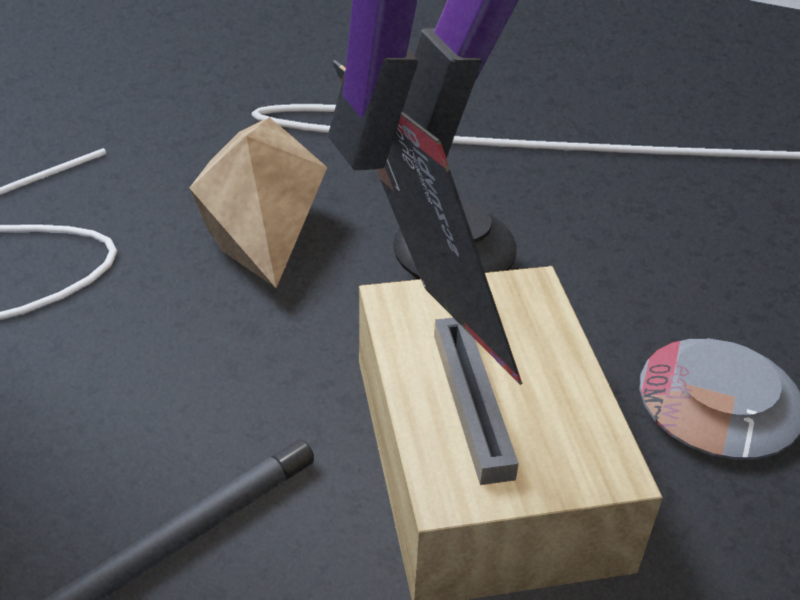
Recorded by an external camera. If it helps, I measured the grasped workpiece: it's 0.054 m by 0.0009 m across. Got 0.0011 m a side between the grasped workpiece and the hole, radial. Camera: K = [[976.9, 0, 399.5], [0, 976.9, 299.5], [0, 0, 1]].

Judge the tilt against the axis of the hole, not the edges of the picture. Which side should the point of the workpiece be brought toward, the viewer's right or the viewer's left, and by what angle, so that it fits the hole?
The viewer's left, 18°
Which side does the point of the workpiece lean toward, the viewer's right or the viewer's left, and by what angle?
The viewer's right, 18°
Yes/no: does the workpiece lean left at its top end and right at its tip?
yes
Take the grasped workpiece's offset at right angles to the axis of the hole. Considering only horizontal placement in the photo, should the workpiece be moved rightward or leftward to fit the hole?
It should be moved rightward.
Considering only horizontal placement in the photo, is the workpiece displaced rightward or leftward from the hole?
It's displaced leftward.
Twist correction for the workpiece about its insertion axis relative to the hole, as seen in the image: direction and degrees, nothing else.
clockwise 19°
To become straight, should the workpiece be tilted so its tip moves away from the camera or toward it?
It should be tilted so its tip moves toward the camera.
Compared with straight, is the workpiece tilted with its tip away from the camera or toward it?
It's tilted with its tip away from the camera.
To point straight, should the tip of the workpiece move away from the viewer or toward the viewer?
toward
